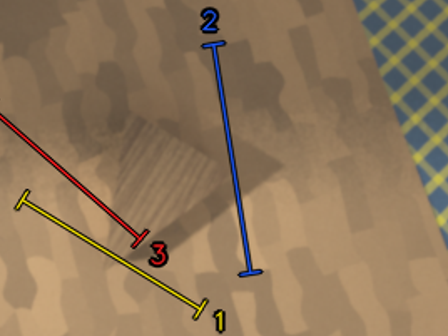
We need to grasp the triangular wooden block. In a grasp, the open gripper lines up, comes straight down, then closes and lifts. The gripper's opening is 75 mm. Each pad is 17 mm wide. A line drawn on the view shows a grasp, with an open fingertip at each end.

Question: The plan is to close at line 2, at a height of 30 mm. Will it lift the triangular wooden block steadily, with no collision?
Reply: No
